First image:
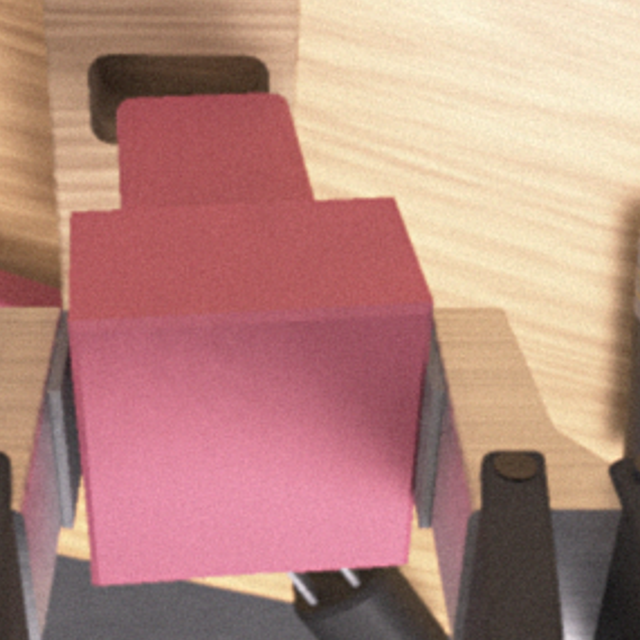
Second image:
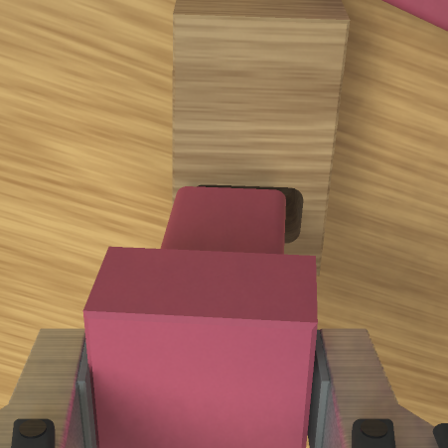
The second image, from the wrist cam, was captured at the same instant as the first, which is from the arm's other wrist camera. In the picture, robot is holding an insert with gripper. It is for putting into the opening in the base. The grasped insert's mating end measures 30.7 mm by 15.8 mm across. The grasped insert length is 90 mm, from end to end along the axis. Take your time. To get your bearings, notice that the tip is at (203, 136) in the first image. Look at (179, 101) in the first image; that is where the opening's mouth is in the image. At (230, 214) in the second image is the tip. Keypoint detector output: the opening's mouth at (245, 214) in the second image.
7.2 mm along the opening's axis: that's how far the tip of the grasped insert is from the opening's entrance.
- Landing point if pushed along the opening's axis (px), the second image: (230, 203)
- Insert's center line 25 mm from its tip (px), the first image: (214, 204)
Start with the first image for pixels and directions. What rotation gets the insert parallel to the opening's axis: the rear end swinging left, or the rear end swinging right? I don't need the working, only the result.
Left
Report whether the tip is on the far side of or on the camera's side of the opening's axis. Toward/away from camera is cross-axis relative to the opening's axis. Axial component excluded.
Far side
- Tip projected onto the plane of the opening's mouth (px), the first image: (203, 118)
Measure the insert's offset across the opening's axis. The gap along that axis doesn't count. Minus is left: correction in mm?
-5 mm
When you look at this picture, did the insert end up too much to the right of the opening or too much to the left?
right
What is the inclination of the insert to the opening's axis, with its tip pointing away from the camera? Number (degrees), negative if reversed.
0
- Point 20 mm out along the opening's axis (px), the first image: (177, 151)
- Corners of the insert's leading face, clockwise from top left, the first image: (115, 99), (289, 92), (288, 171), (120, 179)
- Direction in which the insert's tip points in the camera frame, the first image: [-0.09, -0.58, 0.81]
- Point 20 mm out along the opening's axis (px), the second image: (246, 246)
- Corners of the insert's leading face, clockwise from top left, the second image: (175, 185), (286, 190), (283, 241), (176, 236)
